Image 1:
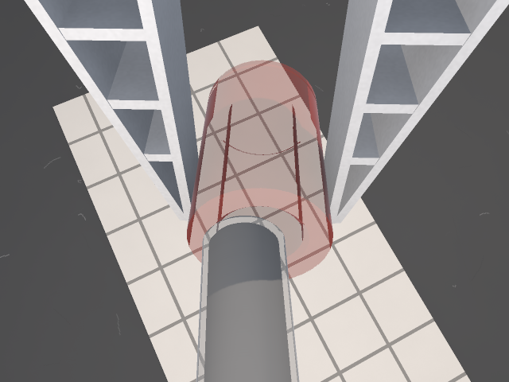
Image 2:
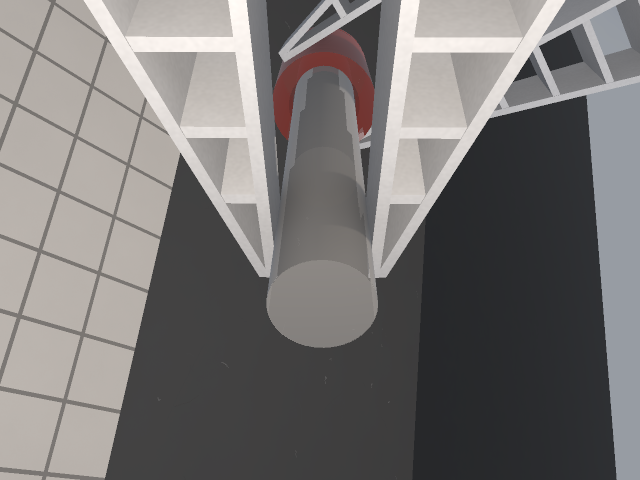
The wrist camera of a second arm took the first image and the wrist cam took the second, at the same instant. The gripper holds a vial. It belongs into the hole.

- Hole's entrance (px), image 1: [259, 240]
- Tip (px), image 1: [243, 239]
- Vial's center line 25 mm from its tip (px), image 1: [247, 357]
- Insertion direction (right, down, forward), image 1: [0.02, -0.70, 0.71]
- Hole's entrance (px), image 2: [324, 105]
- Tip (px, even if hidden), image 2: [324, 93]
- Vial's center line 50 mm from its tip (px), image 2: [323, 169]
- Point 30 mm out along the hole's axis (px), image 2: [324, 138]
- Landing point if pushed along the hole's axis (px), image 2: [324, 92]
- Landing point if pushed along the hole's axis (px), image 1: [244, 233]
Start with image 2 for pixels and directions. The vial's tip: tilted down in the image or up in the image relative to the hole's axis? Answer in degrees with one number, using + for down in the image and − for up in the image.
-4
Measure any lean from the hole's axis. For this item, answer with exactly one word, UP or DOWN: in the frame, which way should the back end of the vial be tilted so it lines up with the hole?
UP
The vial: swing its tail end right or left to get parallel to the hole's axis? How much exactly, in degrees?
0°
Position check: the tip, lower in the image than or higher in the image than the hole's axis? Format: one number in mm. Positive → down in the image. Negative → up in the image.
-3.9
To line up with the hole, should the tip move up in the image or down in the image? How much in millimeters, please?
Down, 3.9 mm
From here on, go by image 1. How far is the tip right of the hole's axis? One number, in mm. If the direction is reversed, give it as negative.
-3.3
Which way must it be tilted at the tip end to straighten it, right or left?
right
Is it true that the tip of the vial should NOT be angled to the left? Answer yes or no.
yes
